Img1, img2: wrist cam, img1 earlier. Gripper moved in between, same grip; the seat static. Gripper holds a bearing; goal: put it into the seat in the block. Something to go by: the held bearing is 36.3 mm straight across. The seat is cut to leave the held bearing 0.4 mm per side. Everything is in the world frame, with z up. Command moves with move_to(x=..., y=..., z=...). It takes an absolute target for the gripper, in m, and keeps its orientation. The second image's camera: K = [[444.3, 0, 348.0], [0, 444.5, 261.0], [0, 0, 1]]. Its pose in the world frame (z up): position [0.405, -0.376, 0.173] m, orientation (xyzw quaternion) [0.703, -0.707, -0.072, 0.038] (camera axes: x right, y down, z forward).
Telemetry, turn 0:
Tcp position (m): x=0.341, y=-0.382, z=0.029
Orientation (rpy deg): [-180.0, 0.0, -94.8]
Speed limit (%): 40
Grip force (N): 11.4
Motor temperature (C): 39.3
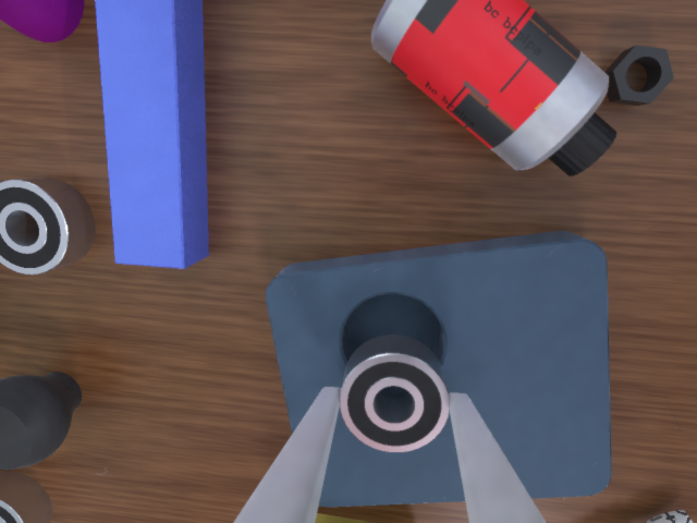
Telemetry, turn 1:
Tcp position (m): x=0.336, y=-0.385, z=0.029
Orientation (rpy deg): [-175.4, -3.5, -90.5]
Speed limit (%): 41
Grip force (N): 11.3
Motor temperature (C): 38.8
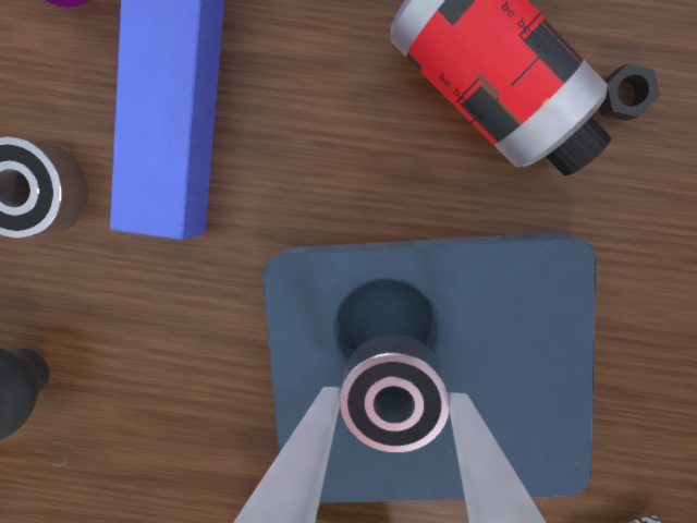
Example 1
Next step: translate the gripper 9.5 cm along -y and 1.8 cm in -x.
move_to(x=0.318, y=-0.480, z=0.029)
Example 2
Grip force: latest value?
11.3 N
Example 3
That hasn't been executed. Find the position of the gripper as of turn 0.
x=0.341, y=-0.382, z=0.029
